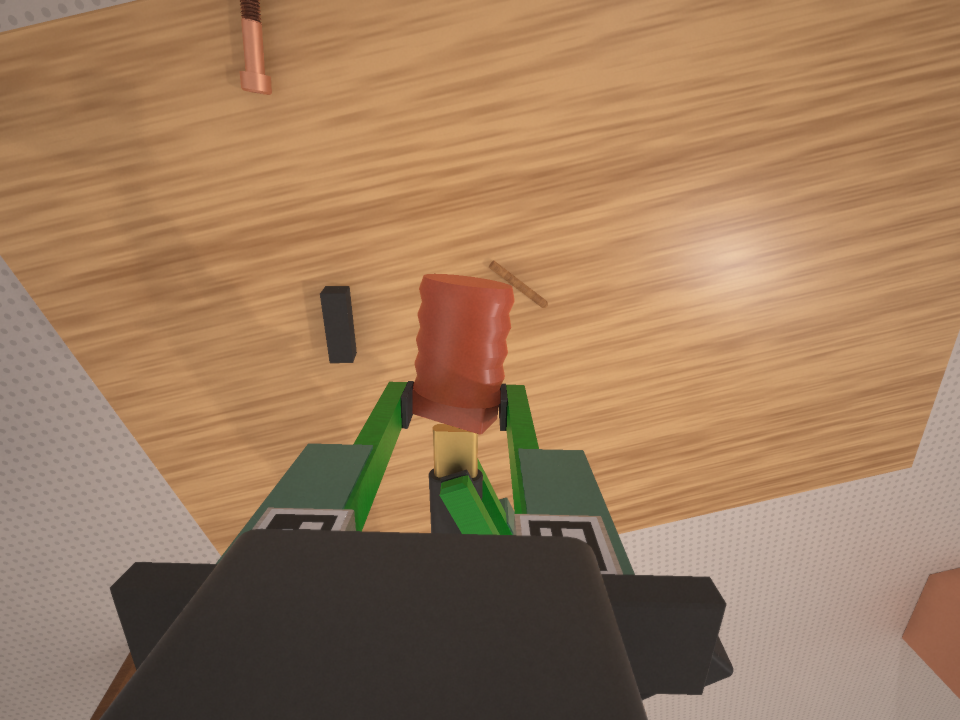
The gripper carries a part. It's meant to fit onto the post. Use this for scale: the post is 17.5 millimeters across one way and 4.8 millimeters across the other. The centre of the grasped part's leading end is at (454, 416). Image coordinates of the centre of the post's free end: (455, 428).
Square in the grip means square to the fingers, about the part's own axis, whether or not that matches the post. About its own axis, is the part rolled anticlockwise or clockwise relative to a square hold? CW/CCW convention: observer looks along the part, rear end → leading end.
Clockwise
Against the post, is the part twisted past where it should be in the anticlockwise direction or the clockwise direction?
clockwise
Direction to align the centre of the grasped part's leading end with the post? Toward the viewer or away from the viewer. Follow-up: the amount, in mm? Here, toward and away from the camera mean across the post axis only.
Away, 6.4 mm
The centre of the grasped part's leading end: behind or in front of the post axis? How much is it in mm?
In front, 6.4 mm
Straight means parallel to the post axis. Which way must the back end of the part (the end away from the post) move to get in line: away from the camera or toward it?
Toward it
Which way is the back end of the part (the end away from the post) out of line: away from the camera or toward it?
Away from the camera
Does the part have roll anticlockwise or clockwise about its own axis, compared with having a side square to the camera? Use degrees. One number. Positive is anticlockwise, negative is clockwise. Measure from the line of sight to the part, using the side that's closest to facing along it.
-25
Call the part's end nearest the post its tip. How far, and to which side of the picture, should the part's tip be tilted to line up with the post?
5° to the right
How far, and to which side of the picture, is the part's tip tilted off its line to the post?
5° to the left
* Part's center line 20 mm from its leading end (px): (459, 364)
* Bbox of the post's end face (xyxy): [432, 424, 477, 432]
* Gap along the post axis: 9.7 mm
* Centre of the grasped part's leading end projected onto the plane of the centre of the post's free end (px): (454, 438)
